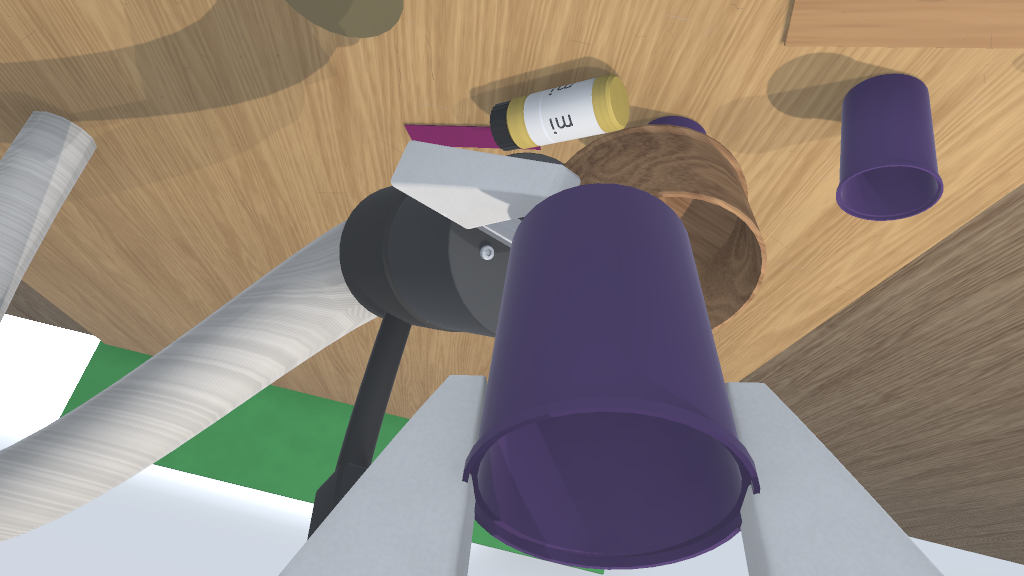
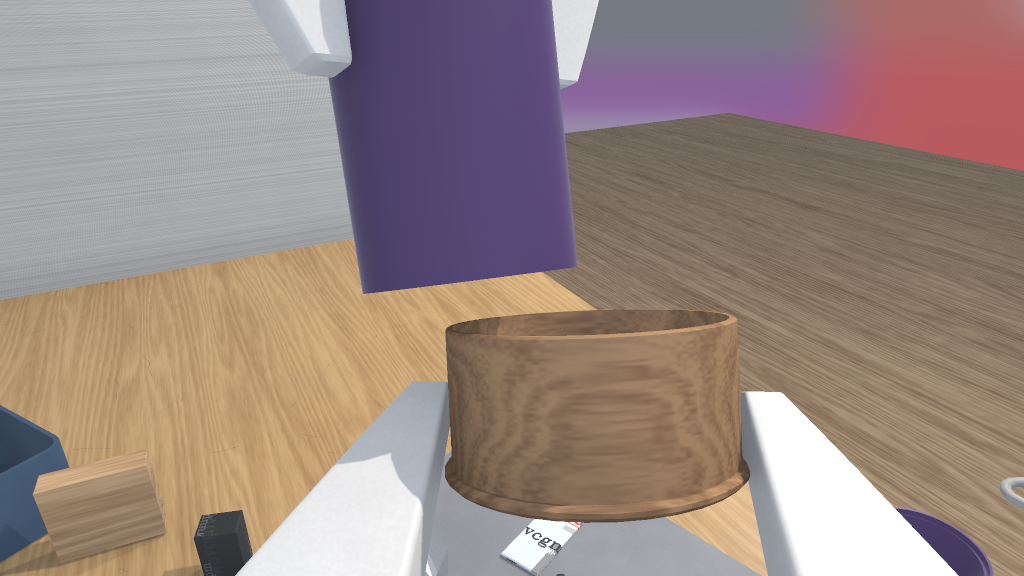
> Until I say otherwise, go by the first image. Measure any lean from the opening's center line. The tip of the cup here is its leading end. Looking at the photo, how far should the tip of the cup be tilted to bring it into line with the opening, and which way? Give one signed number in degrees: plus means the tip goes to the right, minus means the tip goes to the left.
-2.6°
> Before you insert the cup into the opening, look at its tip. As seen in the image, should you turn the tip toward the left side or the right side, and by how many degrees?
The left side, 2.6 degrees
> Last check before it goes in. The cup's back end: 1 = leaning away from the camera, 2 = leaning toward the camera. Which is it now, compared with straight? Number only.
2
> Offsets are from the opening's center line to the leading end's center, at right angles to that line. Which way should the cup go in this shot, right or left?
It should go right.
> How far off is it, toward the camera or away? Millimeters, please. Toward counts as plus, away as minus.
+19 mm
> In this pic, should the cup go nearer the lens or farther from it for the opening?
Farther
